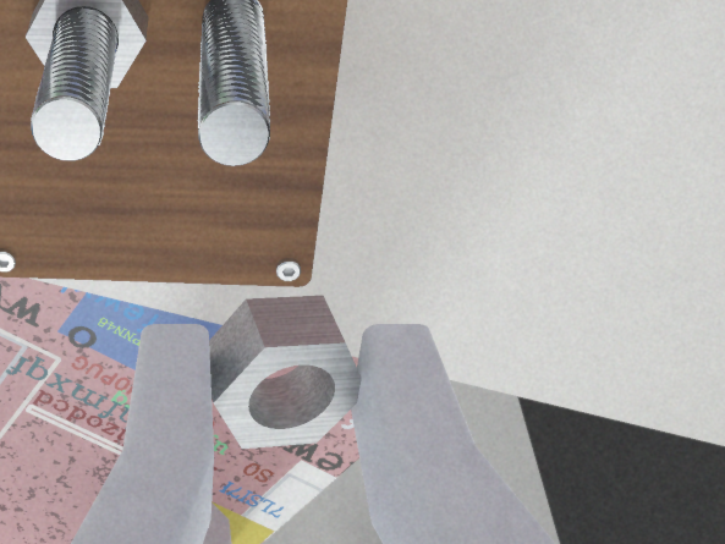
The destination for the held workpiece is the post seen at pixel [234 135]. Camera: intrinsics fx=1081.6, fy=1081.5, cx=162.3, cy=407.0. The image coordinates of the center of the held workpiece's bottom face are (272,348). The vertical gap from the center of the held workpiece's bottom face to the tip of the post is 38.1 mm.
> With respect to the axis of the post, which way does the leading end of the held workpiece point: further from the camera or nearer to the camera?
Nearer
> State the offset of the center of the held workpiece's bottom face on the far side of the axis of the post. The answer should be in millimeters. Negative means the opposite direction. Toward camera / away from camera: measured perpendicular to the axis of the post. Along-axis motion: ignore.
+12.5
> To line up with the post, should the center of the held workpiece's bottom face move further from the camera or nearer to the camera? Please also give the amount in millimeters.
Nearer, 12.5 mm
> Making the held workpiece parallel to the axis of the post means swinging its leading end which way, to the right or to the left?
Right
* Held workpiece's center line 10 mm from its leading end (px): (291,396)
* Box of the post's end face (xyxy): [198, 103, 270, 166]
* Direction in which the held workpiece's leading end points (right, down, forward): [-0.20, -0.70, 0.68]
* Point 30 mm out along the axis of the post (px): (235,244)
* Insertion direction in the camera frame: [0.04, -0.69, 0.72]
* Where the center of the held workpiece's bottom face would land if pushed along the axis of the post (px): (264,200)
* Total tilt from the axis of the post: 14°
